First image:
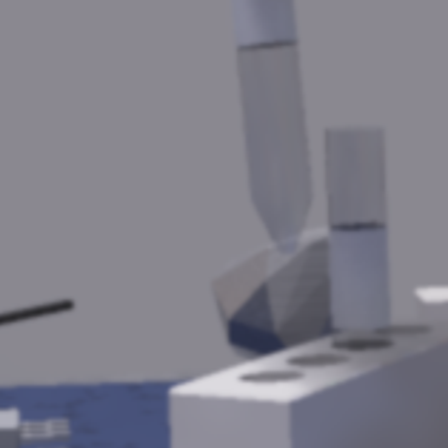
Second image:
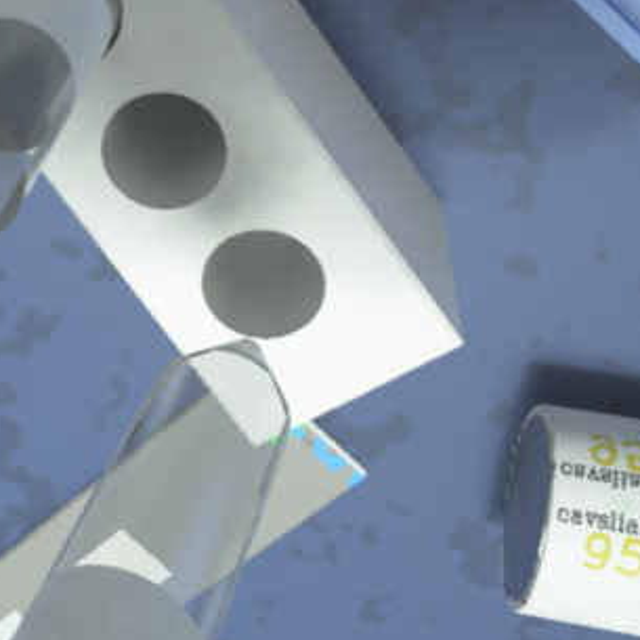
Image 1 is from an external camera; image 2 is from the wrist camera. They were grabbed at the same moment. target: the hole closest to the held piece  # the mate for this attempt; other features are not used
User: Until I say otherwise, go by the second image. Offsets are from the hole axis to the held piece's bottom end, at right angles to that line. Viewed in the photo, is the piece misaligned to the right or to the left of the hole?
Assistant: Left
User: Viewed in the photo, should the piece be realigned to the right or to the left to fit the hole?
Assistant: Right
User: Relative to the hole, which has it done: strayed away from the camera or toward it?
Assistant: toward
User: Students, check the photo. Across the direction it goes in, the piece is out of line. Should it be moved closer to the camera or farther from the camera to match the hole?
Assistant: Farther
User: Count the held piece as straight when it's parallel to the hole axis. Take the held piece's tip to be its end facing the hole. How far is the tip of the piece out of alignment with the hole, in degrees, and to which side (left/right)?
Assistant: 9 degrees, right
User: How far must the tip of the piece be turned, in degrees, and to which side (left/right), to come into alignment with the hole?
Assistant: 9 degrees, left
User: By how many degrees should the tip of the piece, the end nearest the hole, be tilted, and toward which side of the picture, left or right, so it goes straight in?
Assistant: 9° to the left
